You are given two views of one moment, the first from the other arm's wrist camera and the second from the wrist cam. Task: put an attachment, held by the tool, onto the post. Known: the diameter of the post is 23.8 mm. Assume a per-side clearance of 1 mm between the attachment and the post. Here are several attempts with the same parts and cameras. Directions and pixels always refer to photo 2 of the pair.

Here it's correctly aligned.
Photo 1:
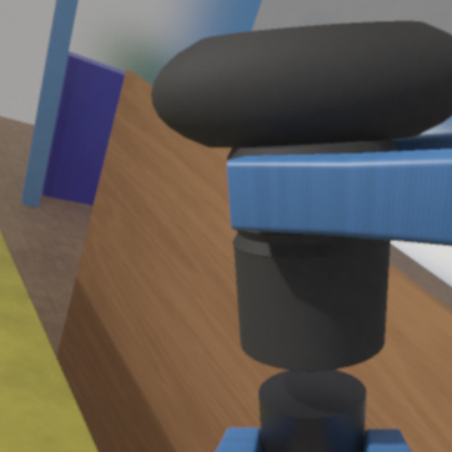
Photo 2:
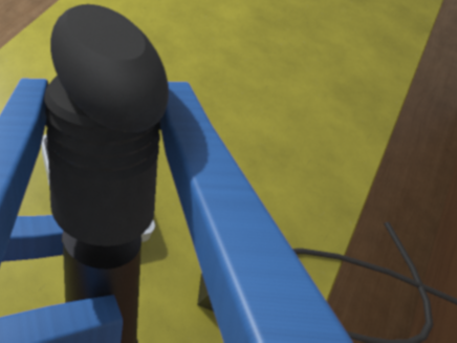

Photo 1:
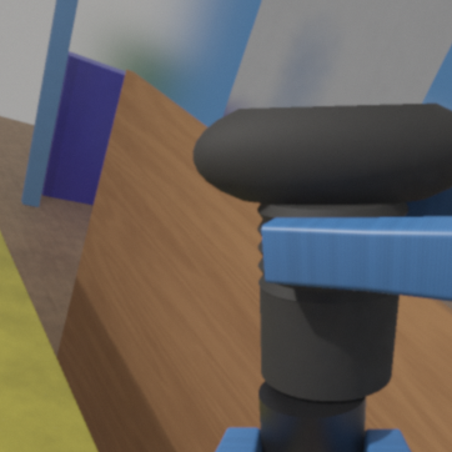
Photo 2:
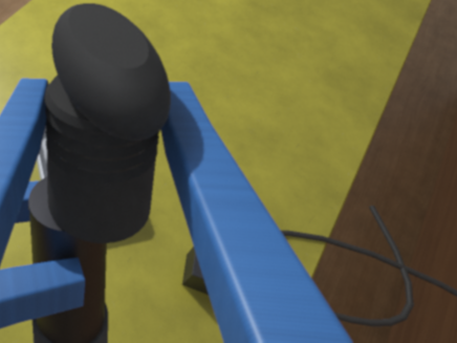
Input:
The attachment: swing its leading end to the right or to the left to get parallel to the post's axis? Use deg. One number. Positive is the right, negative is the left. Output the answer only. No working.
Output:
1
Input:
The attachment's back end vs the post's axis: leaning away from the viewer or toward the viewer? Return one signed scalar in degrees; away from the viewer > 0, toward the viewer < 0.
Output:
-2
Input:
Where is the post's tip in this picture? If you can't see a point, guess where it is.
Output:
[68, 199]
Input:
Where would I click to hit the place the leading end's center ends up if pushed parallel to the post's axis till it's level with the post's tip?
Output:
[98, 202]

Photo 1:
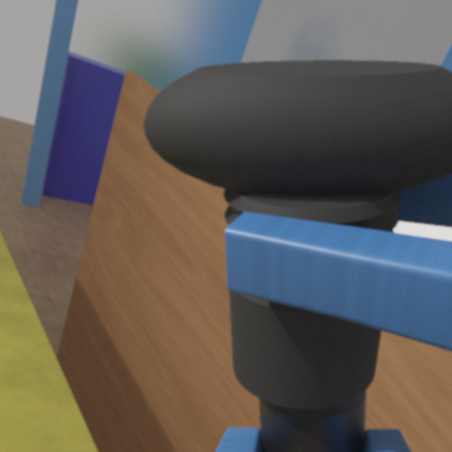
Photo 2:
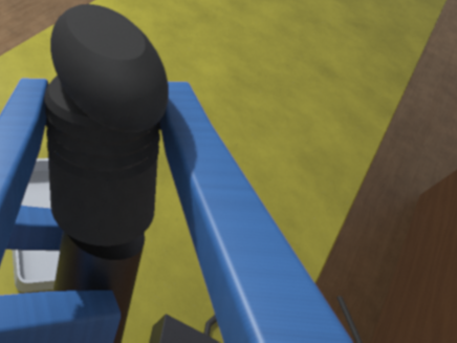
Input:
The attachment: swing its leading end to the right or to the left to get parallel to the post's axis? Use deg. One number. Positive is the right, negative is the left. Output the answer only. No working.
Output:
-8
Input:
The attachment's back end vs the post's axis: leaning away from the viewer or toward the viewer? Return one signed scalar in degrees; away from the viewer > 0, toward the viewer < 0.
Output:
-7
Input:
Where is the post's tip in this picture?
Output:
[104, 228]
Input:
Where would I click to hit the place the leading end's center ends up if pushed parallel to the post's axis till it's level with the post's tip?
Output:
[98, 224]

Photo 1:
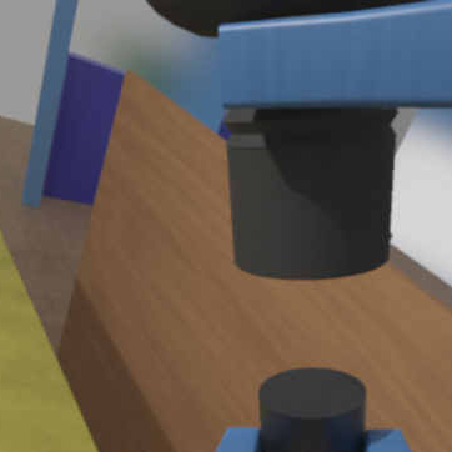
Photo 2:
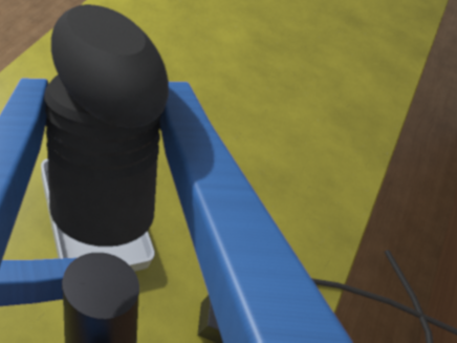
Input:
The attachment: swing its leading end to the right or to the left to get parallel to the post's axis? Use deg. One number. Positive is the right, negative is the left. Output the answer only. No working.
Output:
0
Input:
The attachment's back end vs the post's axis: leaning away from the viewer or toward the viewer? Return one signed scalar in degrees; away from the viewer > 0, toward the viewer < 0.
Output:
0
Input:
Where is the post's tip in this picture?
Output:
[100, 282]
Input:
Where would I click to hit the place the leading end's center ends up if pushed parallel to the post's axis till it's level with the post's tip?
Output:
[101, 282]
